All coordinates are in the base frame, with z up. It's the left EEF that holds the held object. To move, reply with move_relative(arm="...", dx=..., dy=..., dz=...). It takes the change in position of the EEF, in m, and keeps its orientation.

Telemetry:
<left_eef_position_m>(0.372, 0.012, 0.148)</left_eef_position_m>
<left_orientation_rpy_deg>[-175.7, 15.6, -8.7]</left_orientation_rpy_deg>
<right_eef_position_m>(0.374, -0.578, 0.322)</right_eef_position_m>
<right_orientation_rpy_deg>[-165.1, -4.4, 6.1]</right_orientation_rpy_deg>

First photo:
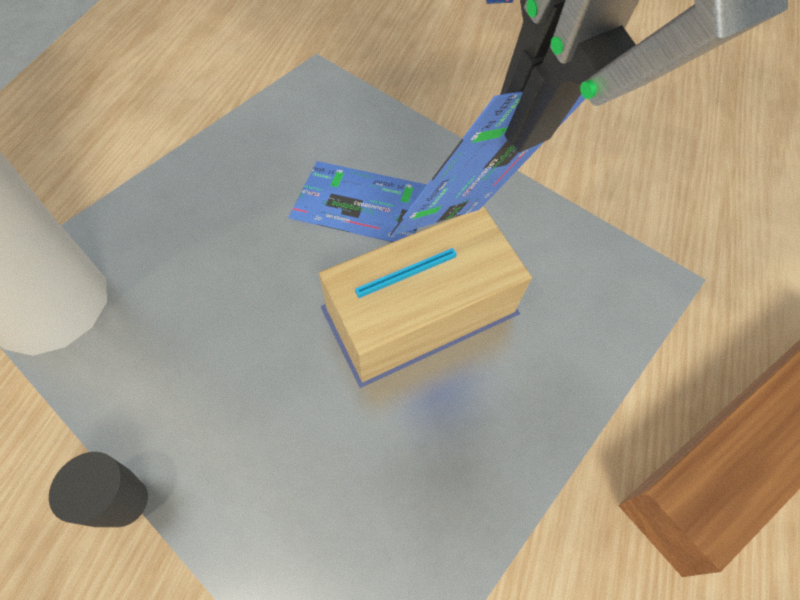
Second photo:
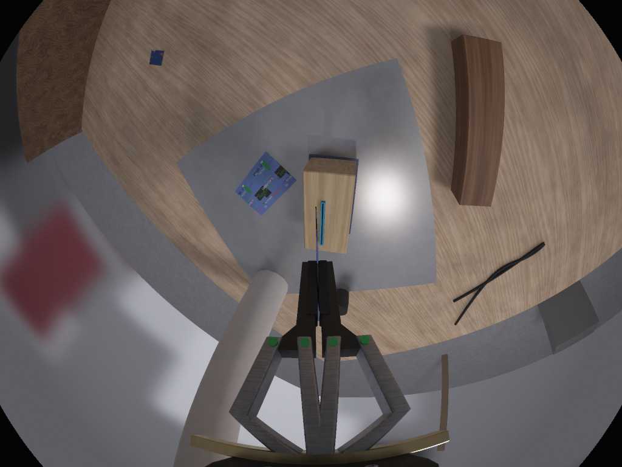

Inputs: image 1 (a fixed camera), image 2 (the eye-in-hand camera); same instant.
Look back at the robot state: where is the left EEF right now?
(0.372, 0.012, 0.148)
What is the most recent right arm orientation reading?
[-165.1, -4.4, 6.1]
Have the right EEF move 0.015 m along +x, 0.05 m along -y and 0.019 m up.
move_relative(arm="right", dx=0.015, dy=-0.050, dz=0.019)
